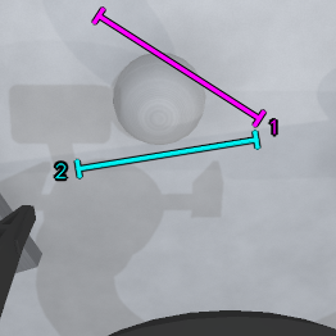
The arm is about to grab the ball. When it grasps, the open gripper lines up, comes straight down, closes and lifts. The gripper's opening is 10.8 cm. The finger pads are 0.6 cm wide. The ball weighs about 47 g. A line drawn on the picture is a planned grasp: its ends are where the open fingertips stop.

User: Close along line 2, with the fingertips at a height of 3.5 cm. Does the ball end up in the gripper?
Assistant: No.
